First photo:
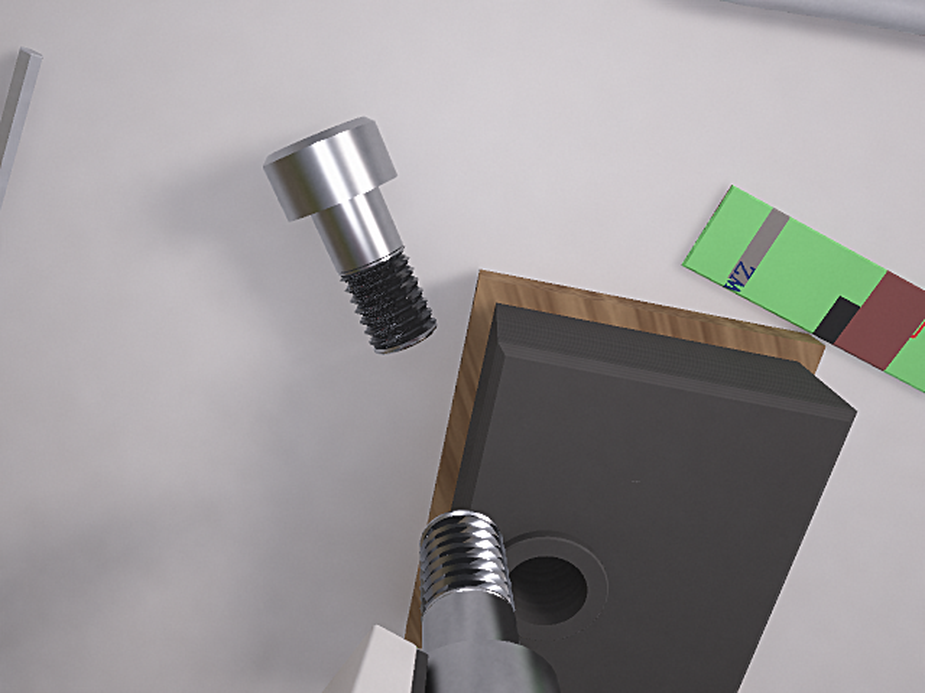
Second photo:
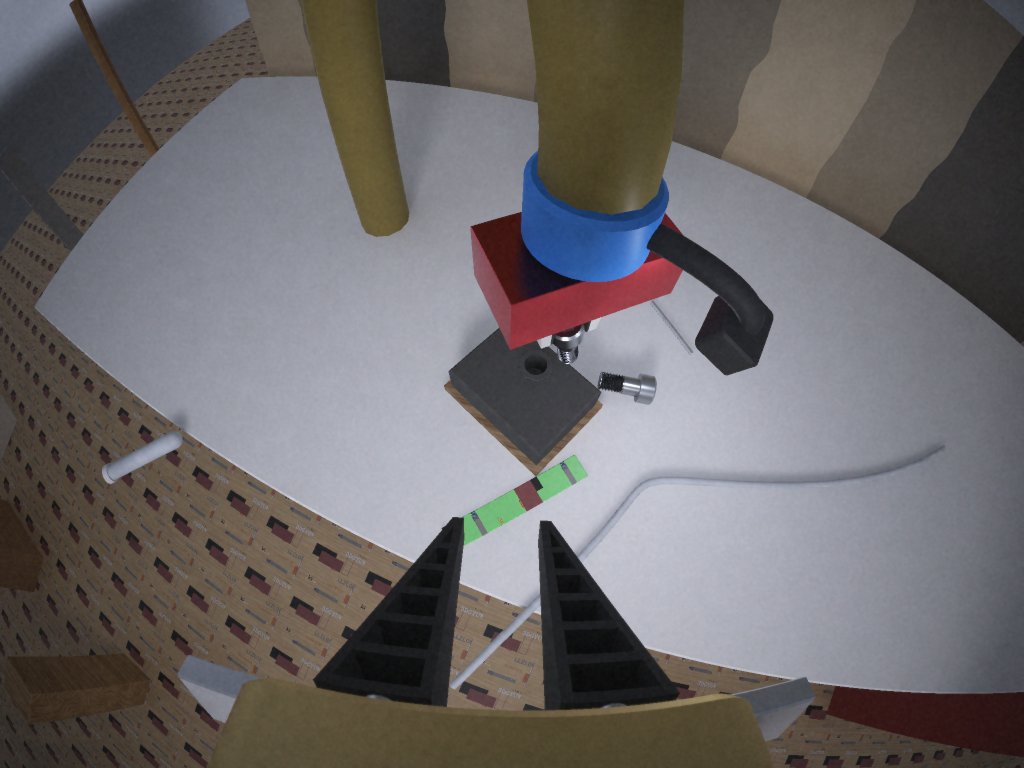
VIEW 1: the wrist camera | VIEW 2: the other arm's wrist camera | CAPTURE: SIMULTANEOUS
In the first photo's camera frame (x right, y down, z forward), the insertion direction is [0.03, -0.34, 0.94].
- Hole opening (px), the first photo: (545, 591)
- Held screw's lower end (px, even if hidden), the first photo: (460, 539)
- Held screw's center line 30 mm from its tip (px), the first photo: (474, 677)
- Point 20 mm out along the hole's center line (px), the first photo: (554, 665)
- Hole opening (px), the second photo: (535, 364)
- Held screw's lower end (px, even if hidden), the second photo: (567, 355)
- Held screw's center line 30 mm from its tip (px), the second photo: (566, 335)
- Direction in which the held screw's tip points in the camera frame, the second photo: [0.13, 0.38, 0.91]
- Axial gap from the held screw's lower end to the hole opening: 0.7 cm
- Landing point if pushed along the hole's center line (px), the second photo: (566, 359)
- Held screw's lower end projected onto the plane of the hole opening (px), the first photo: (462, 517)
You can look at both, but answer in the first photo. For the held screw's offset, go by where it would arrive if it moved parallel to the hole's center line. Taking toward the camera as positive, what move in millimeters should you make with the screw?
-18 mm
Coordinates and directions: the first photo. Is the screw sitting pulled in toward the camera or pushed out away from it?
Pulled in toward the camera, 18 mm.
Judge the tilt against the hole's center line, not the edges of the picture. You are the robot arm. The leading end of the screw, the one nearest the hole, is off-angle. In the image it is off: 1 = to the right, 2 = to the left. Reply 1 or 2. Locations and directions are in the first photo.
2
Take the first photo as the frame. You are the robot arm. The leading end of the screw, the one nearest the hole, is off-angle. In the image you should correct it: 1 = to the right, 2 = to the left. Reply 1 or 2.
1
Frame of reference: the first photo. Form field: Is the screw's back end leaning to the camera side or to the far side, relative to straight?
The back end leans 7° to the far side.
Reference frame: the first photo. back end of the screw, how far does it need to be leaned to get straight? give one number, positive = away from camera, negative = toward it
-7°
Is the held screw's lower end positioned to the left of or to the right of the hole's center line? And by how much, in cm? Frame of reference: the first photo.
Left, 1.6 cm
